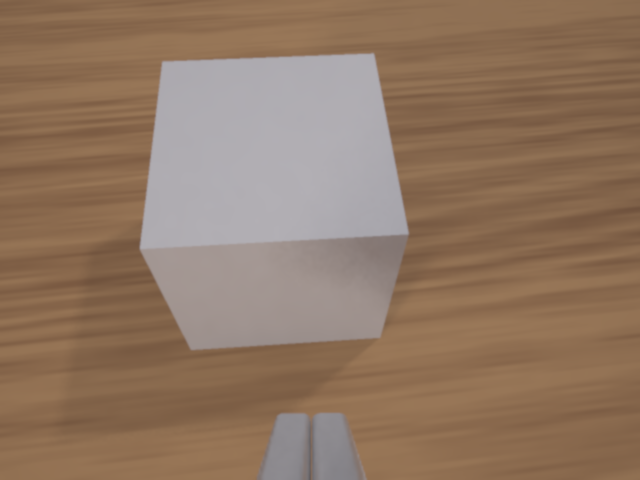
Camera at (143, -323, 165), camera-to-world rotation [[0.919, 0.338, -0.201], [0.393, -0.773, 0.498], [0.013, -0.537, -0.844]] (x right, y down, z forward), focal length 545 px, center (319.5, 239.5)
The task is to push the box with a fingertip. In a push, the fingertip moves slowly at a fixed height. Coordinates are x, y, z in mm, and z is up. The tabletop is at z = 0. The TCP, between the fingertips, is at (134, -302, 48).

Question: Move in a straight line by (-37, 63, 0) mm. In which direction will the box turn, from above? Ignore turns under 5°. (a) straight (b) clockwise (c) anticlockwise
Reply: a

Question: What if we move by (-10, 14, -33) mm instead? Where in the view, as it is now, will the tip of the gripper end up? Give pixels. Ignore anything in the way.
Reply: (298, 415)

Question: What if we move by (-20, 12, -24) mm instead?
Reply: (258, 395)

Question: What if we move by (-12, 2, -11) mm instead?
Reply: (265, 432)

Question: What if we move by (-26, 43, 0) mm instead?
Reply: (284, 246)

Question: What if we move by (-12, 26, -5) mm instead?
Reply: (310, 334)

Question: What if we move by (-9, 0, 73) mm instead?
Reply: (221, 256)

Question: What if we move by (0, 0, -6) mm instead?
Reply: (311, 459)
